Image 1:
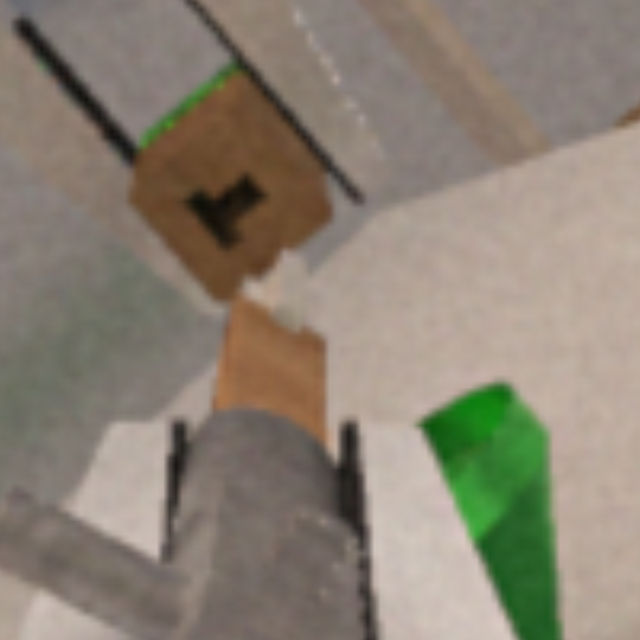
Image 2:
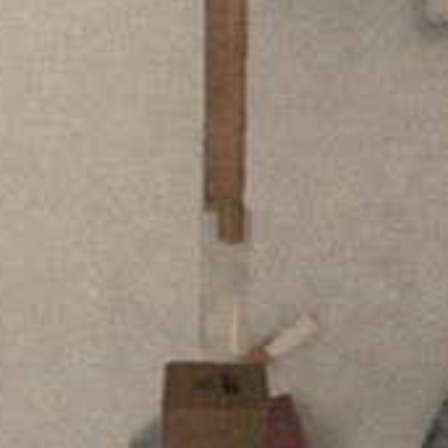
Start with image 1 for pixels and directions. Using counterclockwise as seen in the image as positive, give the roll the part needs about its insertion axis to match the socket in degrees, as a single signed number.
-23
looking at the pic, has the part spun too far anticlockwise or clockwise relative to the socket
anticlockwise
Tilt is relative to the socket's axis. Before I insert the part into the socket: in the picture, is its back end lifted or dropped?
Lifted
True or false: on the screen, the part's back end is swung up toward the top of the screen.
True
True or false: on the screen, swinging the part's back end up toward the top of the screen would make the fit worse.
True
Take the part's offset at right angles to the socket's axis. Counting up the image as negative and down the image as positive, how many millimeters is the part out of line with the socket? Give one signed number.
+6 mm
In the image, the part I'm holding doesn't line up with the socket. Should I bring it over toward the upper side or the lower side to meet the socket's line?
upper
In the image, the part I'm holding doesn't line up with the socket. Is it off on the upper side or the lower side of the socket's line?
lower
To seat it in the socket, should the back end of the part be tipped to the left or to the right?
right
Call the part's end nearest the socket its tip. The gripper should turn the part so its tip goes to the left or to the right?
So the tip goes to the left.
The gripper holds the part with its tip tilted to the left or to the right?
The tip is tilted to the right.
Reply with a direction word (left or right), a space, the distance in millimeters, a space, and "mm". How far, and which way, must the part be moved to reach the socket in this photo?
left 4 mm
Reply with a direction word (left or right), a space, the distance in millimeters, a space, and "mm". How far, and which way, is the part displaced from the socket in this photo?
right 4 mm
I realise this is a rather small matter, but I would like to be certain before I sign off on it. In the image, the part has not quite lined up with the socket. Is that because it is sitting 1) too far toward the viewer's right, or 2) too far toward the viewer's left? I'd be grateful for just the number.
1
